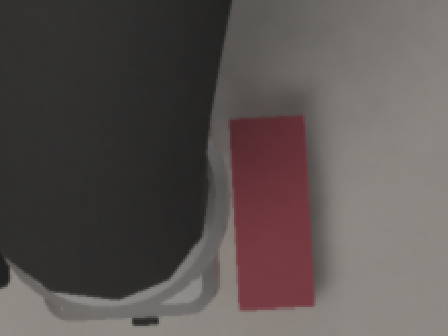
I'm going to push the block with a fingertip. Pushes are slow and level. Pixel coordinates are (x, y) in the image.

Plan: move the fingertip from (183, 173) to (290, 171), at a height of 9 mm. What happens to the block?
It slides, and turns clockwise by about 30° (seen from above).
